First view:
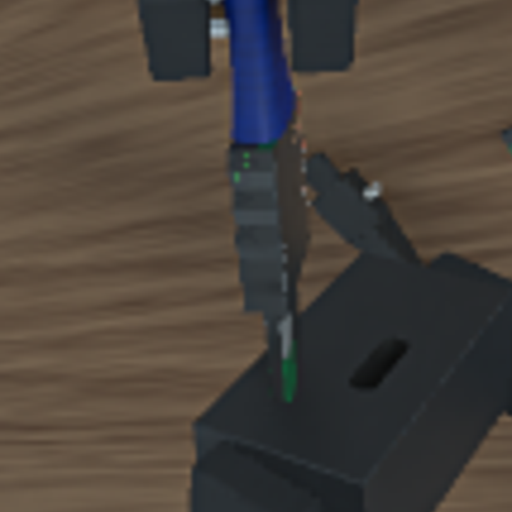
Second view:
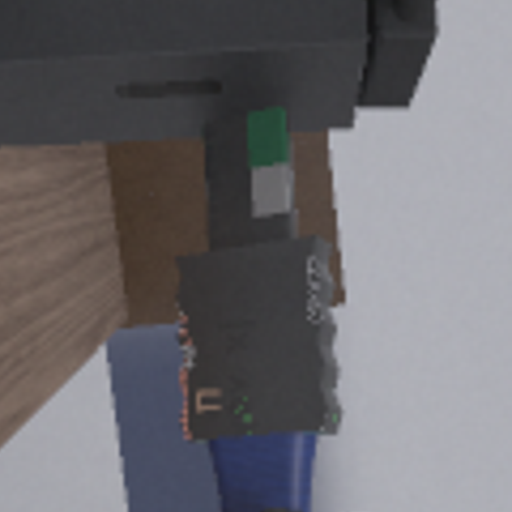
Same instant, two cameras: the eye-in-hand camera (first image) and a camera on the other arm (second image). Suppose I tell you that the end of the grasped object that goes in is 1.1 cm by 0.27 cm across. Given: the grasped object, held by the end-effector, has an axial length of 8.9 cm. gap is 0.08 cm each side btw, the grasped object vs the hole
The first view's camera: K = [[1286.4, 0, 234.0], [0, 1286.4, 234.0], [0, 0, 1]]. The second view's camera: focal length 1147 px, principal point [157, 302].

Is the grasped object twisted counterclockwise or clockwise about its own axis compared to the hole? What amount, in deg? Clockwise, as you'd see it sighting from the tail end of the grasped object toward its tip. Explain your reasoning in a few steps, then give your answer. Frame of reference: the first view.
Across its tip, its midline runs from [279, 377] to [297, 378]
Matched to the hole, that would run from [280, 375] to [296, 380]
So it's rolled about 21° counterclockwise
So: 21 degrees counterclockwise

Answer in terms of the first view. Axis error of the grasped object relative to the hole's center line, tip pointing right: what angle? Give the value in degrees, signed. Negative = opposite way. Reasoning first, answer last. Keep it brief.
Tip at [288, 378]
50 mm back along its center line: [256, 38]
If it were straight, that would be at [263, 37]
The difference has a component of 7.4 px left
At about 8.57 px/mm, that's 7.4 / 8.57 = 0.9 mm
Its tail end leans asin(0.9 / 50) = 1° that way, so its tip points right
So: 1

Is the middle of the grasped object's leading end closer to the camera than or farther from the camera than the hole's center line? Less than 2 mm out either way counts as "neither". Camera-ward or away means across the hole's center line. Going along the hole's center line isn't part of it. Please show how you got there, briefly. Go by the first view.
The first view: tip at [288, 378], hole at [379, 363]
The second view: tip at [245, 118], hole at [168, 89]
Let g be the gap along the axis, d the offset away from the first view's camera, and s the offset to the right in the first view
s ≈ -12.6 mm
In the first view it looks -1.8 mm out along the axis: 0.8 g + 0.6 d + 0.03 s = -1.8
In the second view it looks 9.5 mm across the axis (right is positive): -0.81 d - 0.58 s = 9.5
Solving: g = 0.3 mm, d = -2.7 mm
So: Closer

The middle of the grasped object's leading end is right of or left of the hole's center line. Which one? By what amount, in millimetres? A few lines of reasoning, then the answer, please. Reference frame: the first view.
Tip at [288, 378], hole at [379, 363]
Gap along the axis ≈ 0.2 mm
Pushed straight in, it lands at [288, 379]
Its miss has a component of 91.9 px left
Scale that way ≈ 7.3 px/mm
Offset = 91.9 / 7.3 = 12.6 mm
So: 12.6 mm left

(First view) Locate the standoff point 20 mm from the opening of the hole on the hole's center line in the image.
[376, 240]

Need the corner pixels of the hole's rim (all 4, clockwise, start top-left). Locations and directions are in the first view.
[386, 335], [413, 343], [372, 393], [344, 384]

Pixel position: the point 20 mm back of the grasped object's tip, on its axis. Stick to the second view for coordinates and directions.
[253, 273]

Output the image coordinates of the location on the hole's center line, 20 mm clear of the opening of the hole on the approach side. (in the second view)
[171, 253]

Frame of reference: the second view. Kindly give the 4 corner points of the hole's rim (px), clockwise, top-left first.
[112, 85], [221, 78], [223, 93], [117, 99]

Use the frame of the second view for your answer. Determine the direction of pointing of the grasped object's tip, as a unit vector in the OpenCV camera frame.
[-0.03, -0.98, 0.22]

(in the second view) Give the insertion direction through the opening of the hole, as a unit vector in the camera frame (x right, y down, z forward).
[-0.02, -0.97, 0.23]

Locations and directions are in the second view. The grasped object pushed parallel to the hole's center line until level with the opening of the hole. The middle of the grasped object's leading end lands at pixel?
[245, 116]
